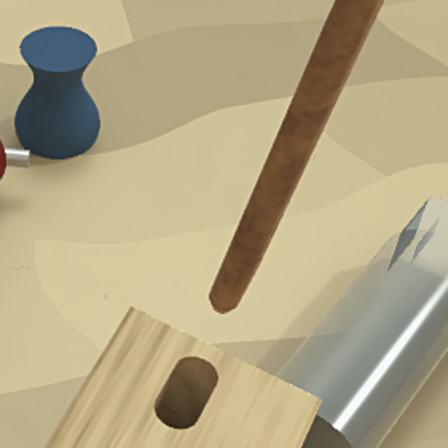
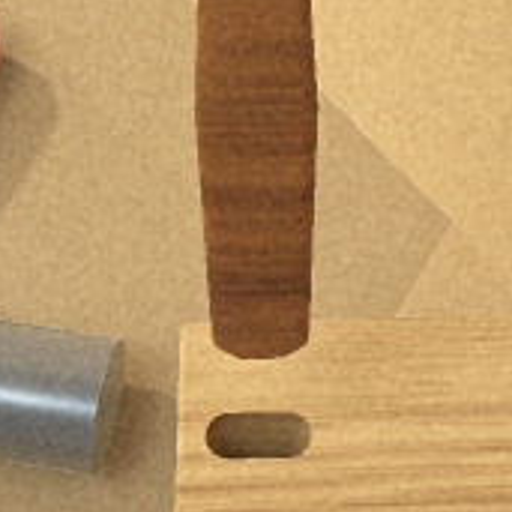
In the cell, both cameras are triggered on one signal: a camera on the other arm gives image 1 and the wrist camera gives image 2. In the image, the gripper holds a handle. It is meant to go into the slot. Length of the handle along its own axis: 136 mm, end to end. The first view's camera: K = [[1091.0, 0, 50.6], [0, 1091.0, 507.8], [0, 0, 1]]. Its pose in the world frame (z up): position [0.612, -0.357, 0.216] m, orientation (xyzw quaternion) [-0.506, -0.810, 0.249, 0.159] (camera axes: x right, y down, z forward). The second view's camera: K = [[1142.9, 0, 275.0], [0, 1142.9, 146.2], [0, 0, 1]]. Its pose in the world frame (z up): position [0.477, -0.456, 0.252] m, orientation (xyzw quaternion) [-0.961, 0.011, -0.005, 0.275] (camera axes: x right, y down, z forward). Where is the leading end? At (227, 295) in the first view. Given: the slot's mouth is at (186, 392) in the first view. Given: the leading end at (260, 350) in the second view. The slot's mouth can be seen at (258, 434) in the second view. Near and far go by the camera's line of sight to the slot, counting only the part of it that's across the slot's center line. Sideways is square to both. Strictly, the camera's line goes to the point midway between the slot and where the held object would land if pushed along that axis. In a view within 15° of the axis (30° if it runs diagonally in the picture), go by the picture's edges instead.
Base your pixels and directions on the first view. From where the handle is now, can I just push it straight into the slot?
Yes. It's lined up and straight, so guide it straight in.

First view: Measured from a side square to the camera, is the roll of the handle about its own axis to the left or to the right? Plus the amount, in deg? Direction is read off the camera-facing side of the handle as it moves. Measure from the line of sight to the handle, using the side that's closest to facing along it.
left, 3 deg
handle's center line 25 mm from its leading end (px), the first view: (276, 185)
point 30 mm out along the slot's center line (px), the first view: (233, 288)
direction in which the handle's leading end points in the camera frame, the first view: [-0.16, 0.49, 0.85]
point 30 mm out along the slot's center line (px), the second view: (256, 343)
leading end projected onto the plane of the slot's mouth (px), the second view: (262, 437)
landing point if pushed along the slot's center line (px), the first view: (183, 393)
